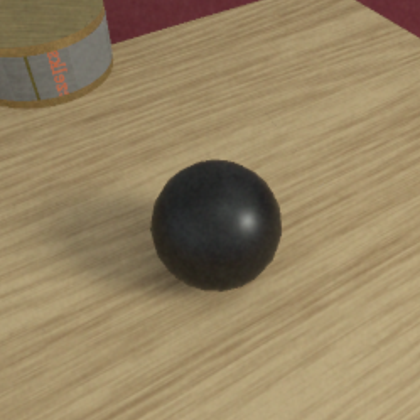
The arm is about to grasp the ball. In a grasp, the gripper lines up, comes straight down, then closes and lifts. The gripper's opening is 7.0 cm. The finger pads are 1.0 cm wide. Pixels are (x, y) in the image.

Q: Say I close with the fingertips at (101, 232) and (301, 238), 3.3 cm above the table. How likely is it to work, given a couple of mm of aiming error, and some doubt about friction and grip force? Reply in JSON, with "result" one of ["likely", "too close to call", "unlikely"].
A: {"result": "too close to call"}
